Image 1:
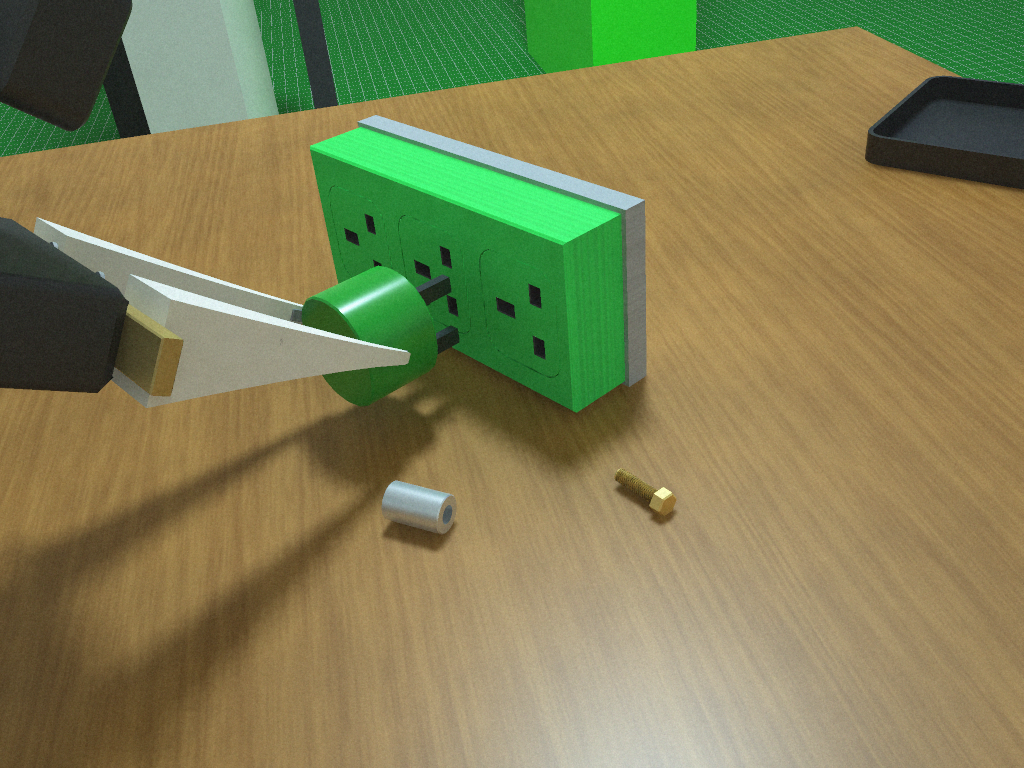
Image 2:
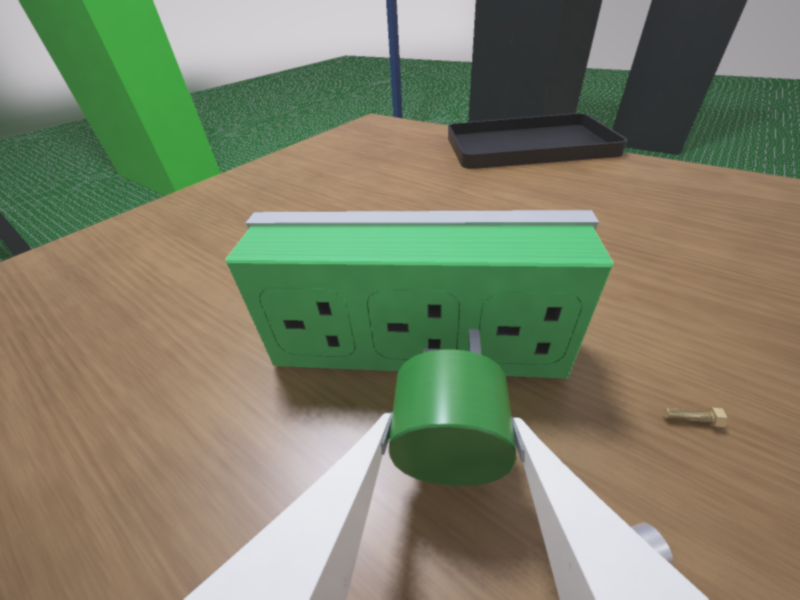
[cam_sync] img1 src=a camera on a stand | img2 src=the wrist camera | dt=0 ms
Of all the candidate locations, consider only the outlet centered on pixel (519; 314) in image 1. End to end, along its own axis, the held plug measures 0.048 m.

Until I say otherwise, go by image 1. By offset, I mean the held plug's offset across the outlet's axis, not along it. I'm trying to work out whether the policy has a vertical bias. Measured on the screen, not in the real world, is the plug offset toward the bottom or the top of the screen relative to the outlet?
Top
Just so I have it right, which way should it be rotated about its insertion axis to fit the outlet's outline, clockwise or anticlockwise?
Clockwise
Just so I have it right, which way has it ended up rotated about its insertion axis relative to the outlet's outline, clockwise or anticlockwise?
Anticlockwise
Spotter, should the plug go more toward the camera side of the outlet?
Yes
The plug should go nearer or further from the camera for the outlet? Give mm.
Nearer, 27.4 mm.
